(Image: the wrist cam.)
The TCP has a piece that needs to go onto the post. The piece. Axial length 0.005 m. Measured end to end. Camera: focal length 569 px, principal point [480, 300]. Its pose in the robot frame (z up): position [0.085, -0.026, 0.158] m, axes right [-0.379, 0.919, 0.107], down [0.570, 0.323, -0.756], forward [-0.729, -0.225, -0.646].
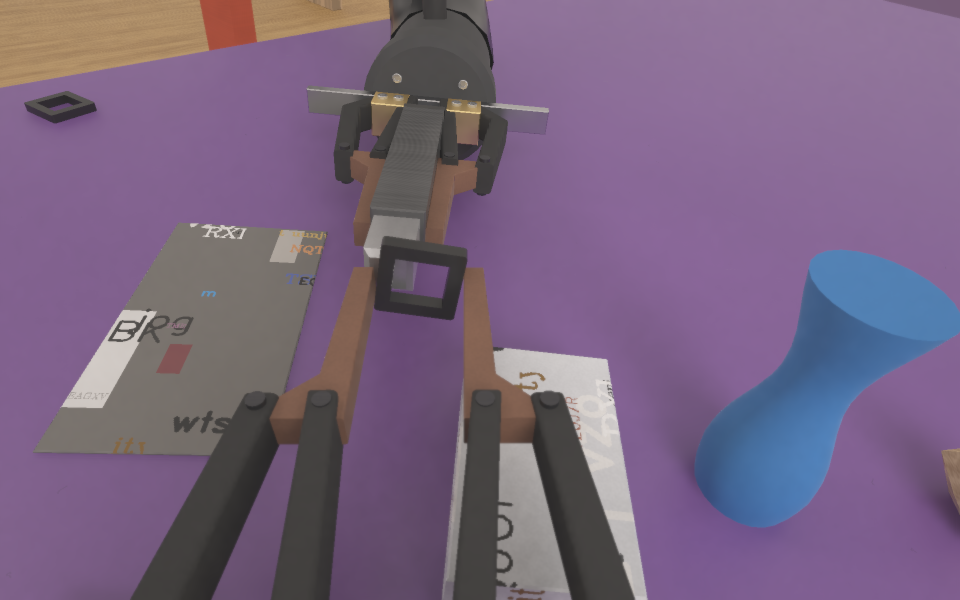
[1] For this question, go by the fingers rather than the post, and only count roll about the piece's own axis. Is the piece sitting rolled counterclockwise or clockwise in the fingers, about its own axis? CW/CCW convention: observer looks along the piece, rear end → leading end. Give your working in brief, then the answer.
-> Across its leading end, its midline runs from [378, 268] to [460, 280]
Square in the fingers, that would run from [378, 274] to [461, 274]
So it's rolled about 10° clockwise
So: clockwise
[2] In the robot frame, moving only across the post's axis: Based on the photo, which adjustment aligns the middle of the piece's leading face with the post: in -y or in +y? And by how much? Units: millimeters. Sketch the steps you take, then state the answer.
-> Move right ≈ -9.9 mm, along [-0.36, 0.92, -0.14]
Move away from the camera ≈ 2.9 mm, along [0.09, -0.11, -0.99]
y: -9.9 × 0.92 + 2.9 × -0.11 = -9.4 mm
So: 9.4 mm -y
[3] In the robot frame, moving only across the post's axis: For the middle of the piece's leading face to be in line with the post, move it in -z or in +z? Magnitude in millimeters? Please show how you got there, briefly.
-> Move right ≈ -9.9 mm, along [-0.36, 0.92, -0.14]
Move away from the camera ≈ 2.9 mm, along [0.09, -0.11, -0.99]
z: -9.9 × -0.14 + 2.9 × -0.99 = -1.5 mm
So: 1.5 mm -z
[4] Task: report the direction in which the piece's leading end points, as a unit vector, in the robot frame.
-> [-0.92, -0.40, -0.01]
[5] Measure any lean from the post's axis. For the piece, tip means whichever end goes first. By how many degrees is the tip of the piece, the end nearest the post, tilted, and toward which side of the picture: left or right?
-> 3° to the left
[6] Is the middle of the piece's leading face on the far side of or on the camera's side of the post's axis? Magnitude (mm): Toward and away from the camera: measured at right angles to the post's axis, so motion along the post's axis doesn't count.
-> 2.9 mm to the camera's side
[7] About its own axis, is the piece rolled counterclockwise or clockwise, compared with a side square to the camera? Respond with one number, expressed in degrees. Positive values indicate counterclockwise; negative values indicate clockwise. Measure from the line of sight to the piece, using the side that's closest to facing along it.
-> -3
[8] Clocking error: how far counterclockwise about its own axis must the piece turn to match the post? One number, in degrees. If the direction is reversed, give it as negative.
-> 6
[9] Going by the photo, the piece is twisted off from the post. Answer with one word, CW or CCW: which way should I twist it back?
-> CCW
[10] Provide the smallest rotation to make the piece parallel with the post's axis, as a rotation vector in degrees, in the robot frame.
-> [1, -2, -2]
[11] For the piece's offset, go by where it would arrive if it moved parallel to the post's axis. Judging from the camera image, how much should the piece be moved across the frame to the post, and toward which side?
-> 9.9 mm toward the left
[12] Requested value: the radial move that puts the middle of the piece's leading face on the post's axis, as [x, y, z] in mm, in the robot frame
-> [3.8, -9.5, -1.6]
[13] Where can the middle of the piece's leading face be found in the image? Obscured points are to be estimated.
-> [420, 274]
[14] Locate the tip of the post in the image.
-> [387, 273]
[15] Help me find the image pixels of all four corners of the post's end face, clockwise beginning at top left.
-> [369, 257], [406, 260], [406, 289], [370, 286]
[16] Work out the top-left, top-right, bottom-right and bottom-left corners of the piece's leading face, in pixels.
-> [382, 234], [468, 247], [453, 310], [375, 299]
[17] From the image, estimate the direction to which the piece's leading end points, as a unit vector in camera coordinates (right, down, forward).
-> [-0.02, -0.65, 0.76]
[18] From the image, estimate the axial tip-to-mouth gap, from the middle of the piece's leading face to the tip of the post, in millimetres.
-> 1.0
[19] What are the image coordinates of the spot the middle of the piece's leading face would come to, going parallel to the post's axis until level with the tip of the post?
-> [420, 272]
